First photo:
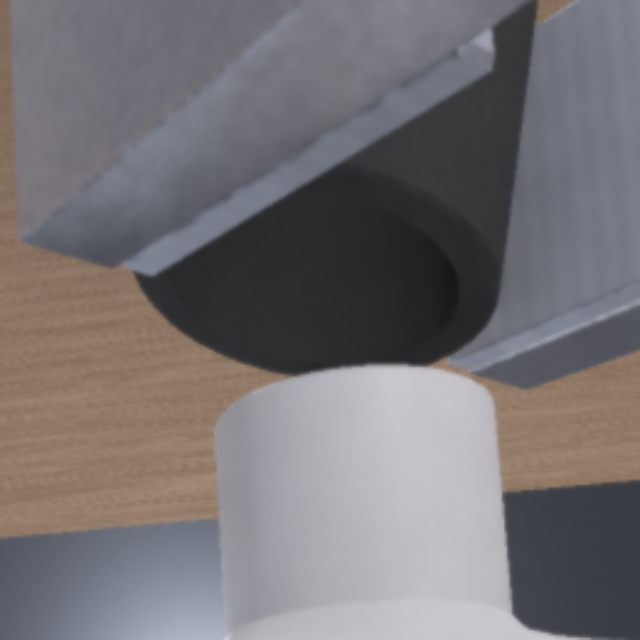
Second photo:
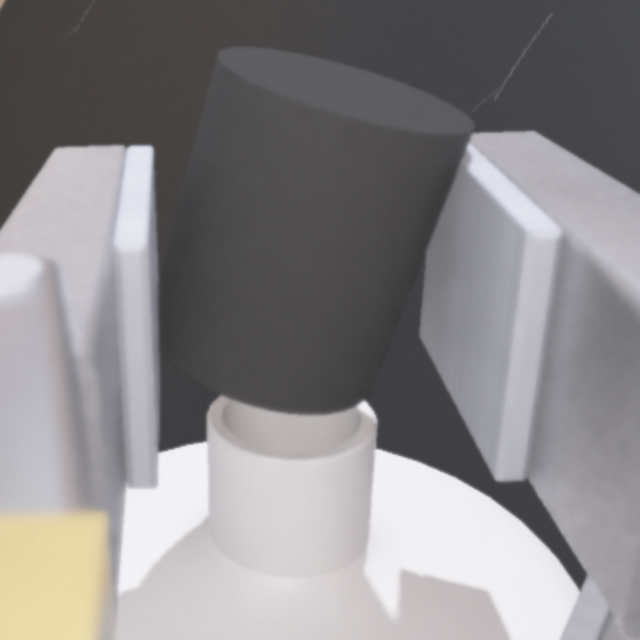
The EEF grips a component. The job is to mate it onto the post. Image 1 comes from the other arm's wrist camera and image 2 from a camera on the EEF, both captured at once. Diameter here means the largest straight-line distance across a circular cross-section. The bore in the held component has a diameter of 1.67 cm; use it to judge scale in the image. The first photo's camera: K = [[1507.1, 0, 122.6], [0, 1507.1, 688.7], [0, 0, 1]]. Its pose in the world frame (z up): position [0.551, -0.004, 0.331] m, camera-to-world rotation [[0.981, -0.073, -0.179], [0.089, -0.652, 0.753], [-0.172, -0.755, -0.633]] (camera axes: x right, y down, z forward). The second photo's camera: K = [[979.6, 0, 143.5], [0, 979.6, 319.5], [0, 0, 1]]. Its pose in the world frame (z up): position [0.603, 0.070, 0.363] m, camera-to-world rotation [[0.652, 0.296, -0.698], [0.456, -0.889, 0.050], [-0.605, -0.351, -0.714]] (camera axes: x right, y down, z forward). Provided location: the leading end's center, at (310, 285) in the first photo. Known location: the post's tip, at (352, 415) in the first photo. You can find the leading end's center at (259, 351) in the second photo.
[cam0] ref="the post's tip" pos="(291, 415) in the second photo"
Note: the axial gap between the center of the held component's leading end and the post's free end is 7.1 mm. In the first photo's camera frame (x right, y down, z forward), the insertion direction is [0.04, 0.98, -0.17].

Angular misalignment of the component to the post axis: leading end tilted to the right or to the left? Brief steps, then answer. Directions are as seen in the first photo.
Leading end at (310, 285)
10 mm back along its center line: (335, 140)
If it were straight, that would be at (299, 123)
The difference has a component of 35.2 px to the right
At about 17.31 px/mm, that's 35.2 / 17.31 = 2.0 mm
Its tail end leans asin(2.0 / 10) = 12° that way, so its leading end points to the left
Final answer: Left
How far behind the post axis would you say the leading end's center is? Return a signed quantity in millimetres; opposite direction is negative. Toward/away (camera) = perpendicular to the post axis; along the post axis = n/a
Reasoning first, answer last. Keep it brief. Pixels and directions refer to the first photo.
The first photo: leading end at (310, 285), post at (352, 415)
The second photo: leading end at (259, 351), post at (291, 415)
Let g be the gap along the axis, d the offset away from the first photo's camera, and s the offset to the right in the first photo
s ≈ -1.8 mm
In the first photo it looks 7.6 mm out along the axis: 0.94 g - 0.33 d = 7.6
In the second photo it looks 5.7 mm out along the axis: 0.86 g + 0.39 d - 0.32 s = 5.7
Solving: g = 7.2 mm, d = -2.6 mm
Final answer: -2.6
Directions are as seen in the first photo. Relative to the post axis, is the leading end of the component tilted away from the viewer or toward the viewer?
Toward
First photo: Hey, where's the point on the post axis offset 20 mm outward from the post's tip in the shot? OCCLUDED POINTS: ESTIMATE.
(329, 97)
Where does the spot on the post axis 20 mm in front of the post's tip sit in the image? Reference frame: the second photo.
(296, 213)
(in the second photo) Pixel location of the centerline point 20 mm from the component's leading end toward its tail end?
(326, 143)
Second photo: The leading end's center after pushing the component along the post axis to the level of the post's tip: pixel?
(258, 418)
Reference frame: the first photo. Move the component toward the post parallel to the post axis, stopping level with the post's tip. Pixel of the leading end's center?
(318, 403)
